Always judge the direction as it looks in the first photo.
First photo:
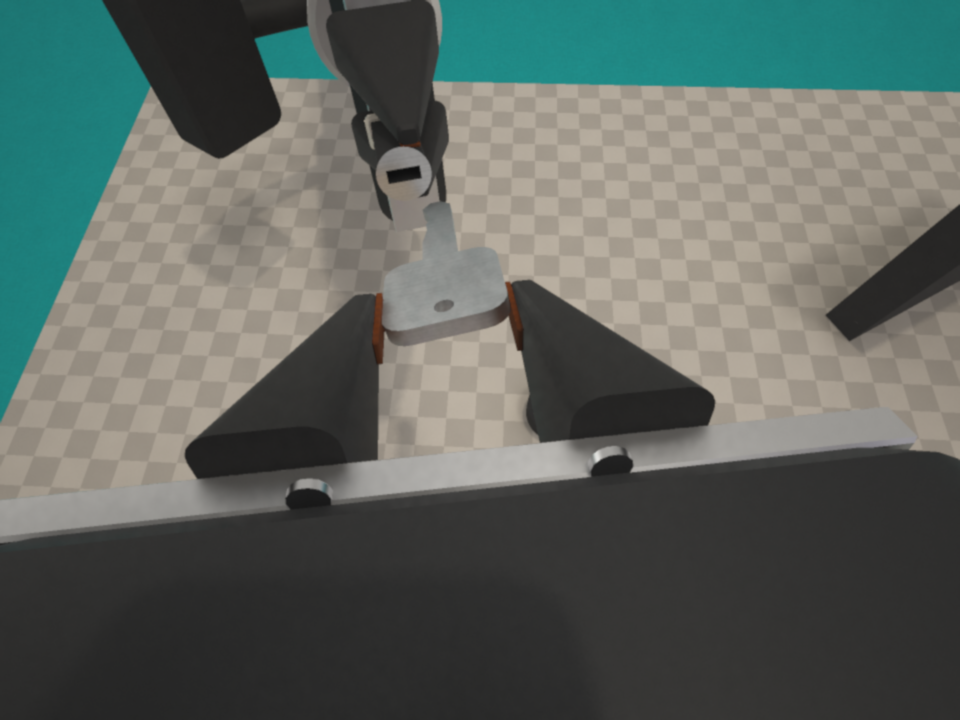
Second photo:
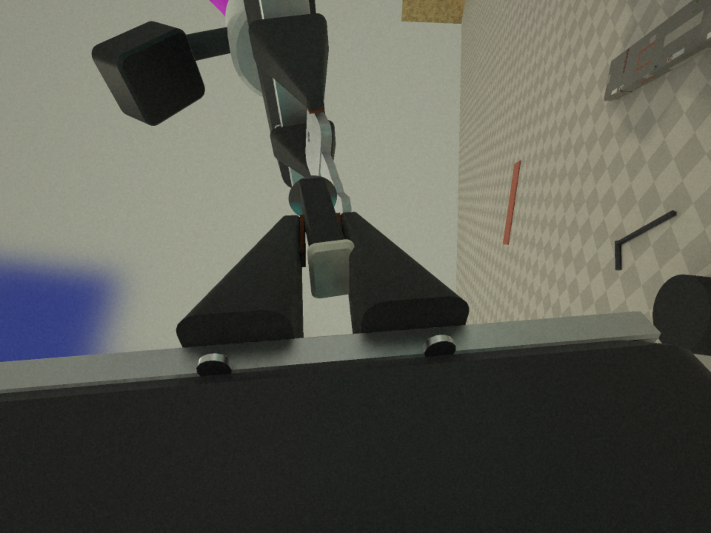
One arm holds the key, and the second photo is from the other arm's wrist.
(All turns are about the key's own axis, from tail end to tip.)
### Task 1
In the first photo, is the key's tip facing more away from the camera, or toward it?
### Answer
away

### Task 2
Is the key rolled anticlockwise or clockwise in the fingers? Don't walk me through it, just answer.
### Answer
anticlockwise

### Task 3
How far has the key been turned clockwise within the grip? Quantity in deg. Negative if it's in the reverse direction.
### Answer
-9
